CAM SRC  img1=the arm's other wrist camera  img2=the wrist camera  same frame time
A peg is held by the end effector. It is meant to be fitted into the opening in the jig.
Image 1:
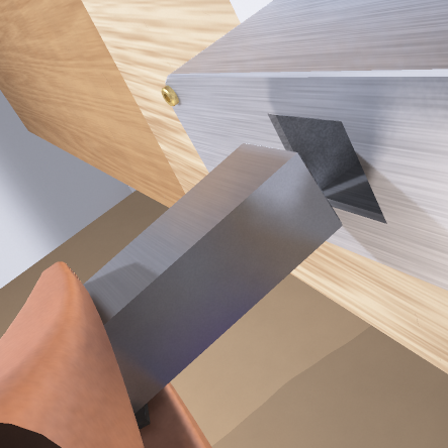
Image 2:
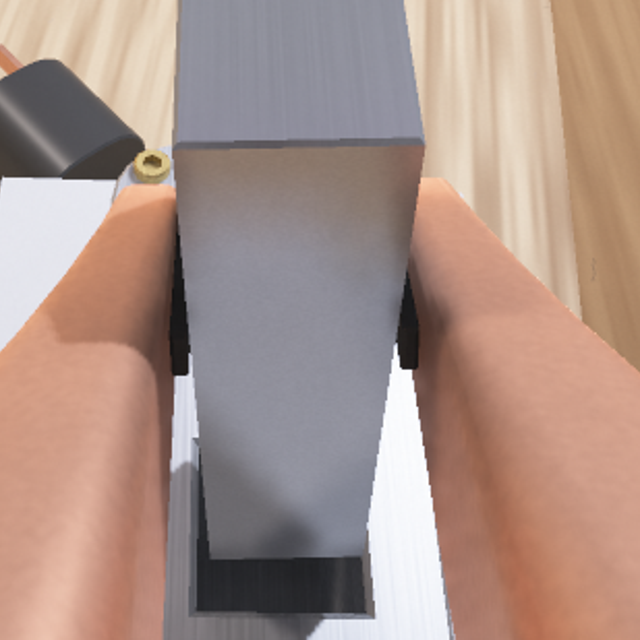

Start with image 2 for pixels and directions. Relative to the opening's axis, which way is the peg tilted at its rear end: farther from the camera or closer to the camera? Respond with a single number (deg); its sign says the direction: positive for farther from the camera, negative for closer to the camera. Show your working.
If it were straight, the peg would be seen about 25° from end-on
It's seen about 23° from end-on
Its rear end leans 25 - 23 = 2° closer to the camera, so its tip points farther from the camera
Answer: -2

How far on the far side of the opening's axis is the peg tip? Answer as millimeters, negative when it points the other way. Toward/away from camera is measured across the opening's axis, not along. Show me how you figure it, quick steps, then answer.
Image 2: tip at x=283, y=484, opening at x=279, y=523
Image 1: tip at x=292, y=181, opening at x=323, y=165
Let g be the gap along the axis, d the offset away from image 2's camera, and s the offset to the right in image 2
s ≈ -0.5 mm
In image 2 it looks 4.1 mm out along the axis: 0.39 g + 0.92 d = 4.1
In image 1 it looks 5.7 mm out along the axis: 0.9 g + 0.31 d - 0.3 s = 5.7
Solving: g = 5.4 mm, d = 2.2 mm
Answer: 2.2

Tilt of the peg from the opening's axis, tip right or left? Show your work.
Tip at x=283, y=484
50 mm back along its center line: x=289, y=227
If it were straight, that would be at x=343, y=217
The difference has a component of 50.1 px left
At about 12.32 px/mm, that's 50.1 / 12.32 = 4.1 mm
Its rear end leans asin(4.1 / 50) = 5° that way, so its tip points right
Answer: Right

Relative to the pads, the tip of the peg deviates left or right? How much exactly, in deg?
0°
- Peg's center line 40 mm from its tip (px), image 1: x=123, y=332
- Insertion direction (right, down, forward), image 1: [0.81, -0.59, 0.07]
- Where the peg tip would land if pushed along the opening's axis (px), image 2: x=279, y=504
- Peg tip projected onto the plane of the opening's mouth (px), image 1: x=315, y=163
